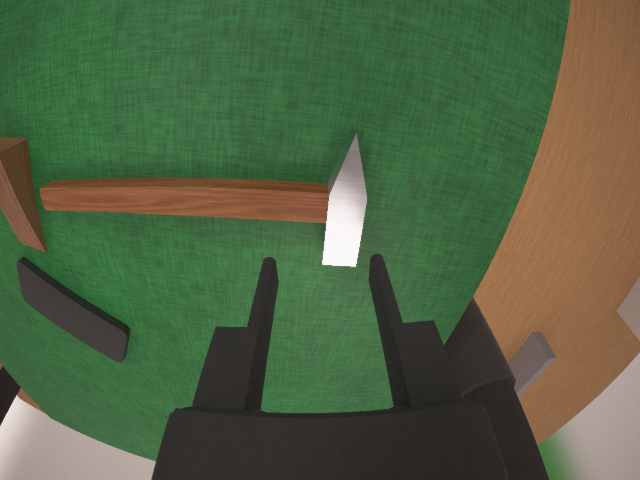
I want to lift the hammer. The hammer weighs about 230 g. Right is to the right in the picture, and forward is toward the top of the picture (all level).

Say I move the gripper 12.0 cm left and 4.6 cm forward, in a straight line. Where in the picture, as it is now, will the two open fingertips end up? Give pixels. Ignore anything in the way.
[65, 198] and [123, 189]

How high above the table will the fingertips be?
4.4 cm

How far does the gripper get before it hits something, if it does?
All the way

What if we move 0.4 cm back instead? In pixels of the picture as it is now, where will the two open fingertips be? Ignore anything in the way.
[278, 278] and [368, 276]

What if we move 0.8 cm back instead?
[278, 284] and [367, 282]
